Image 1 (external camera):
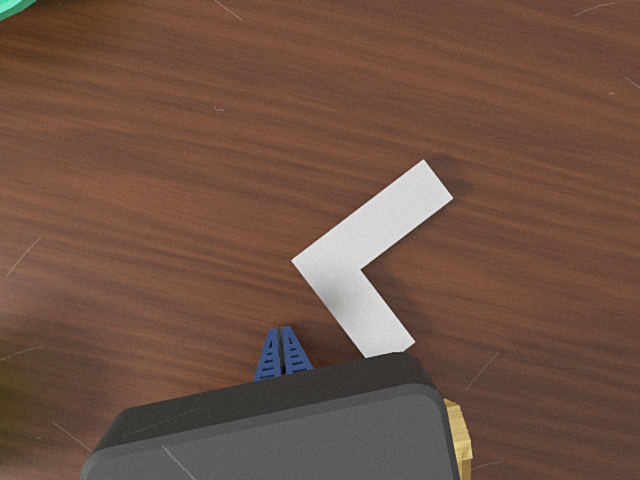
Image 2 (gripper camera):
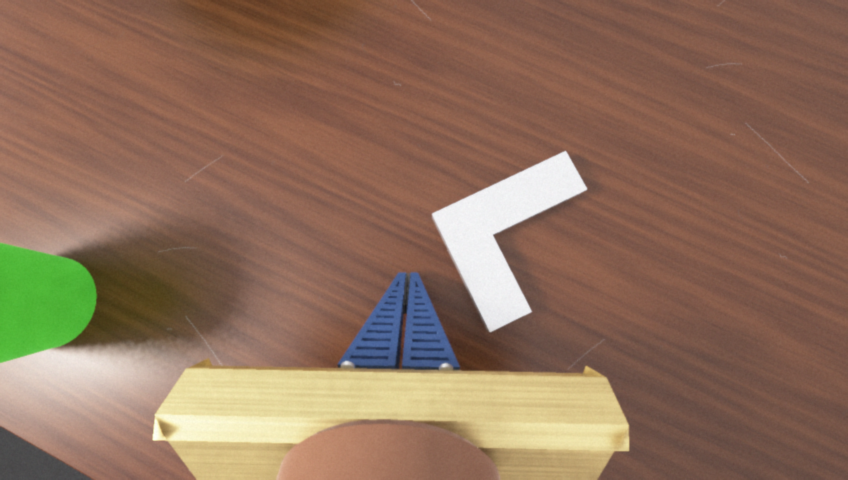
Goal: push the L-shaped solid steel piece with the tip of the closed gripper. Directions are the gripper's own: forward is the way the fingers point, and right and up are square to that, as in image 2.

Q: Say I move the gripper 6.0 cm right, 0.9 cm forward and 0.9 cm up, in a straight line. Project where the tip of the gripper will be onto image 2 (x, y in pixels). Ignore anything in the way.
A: (520, 256)

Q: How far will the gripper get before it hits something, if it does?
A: About 2.1 cm
